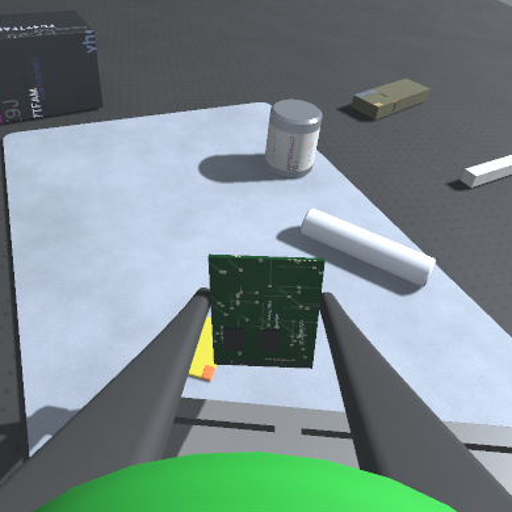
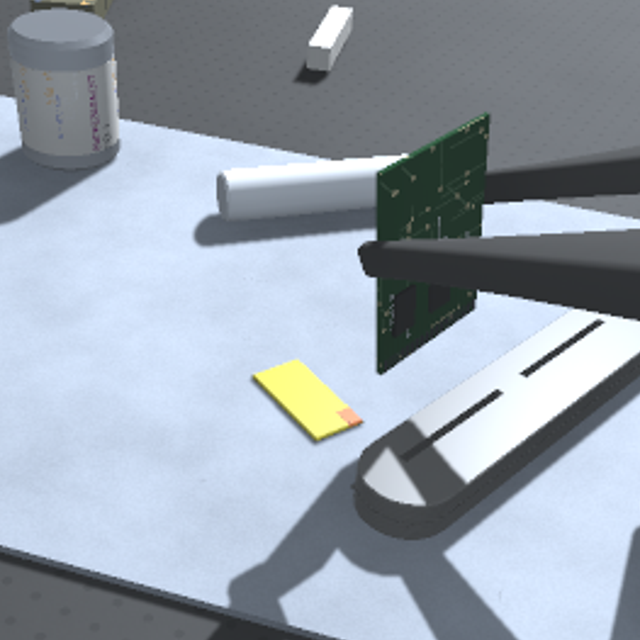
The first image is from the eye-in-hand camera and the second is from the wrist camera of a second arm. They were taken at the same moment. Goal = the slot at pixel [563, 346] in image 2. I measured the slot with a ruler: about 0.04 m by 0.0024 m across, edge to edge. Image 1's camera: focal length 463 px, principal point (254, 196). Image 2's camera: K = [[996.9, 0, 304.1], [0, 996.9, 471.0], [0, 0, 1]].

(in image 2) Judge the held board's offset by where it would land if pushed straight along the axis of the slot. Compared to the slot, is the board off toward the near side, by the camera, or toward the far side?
Toward the near side, 21 mm.
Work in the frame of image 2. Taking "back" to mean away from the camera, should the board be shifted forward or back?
back
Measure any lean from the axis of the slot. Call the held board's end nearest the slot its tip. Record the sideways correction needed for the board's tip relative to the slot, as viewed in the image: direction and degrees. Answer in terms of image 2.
Left, 6°
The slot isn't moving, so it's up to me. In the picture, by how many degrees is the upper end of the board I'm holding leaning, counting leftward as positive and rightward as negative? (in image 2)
6°
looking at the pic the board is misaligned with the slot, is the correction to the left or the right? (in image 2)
to the right
